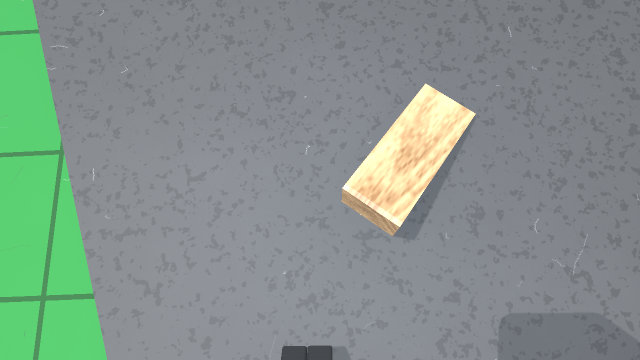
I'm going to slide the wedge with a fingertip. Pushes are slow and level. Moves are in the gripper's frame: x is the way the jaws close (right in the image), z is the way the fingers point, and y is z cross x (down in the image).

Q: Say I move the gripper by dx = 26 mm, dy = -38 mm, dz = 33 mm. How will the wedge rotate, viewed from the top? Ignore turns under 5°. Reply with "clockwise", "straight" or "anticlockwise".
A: straight

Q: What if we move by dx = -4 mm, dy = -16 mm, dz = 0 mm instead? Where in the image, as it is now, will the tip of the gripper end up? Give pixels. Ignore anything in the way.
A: [292, 314]

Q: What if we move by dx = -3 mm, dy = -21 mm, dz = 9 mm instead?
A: [296, 287]

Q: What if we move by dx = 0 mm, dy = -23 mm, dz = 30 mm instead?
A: [308, 246]
